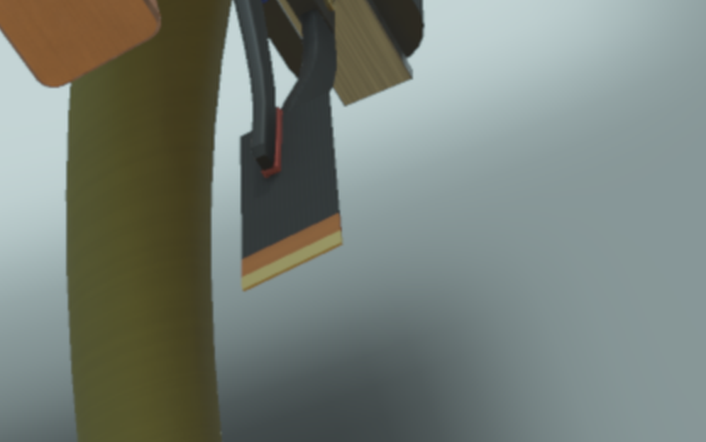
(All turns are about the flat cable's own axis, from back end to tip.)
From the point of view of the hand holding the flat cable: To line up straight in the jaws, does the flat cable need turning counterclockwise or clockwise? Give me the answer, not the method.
Counterclockwise
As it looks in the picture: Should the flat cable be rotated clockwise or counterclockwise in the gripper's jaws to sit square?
Clockwise
